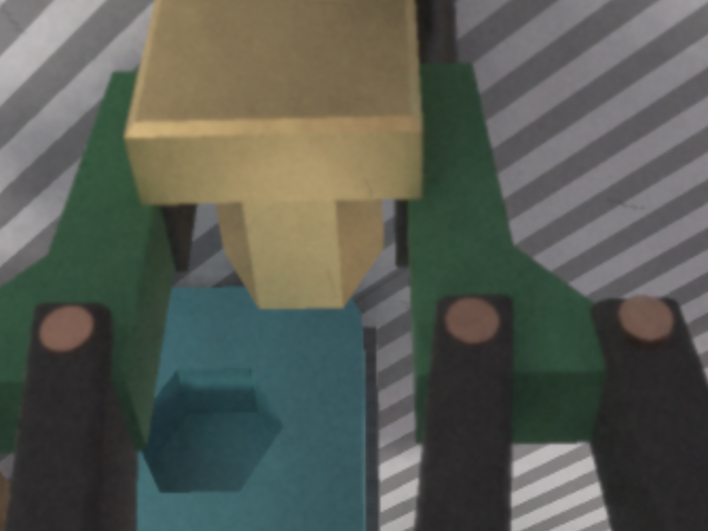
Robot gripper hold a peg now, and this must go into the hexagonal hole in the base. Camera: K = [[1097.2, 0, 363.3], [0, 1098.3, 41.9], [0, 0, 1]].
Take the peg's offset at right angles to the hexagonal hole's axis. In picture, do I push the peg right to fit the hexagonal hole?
No
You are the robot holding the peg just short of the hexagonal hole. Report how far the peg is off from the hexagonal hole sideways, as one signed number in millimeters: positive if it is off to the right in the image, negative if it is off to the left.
+16.6 mm
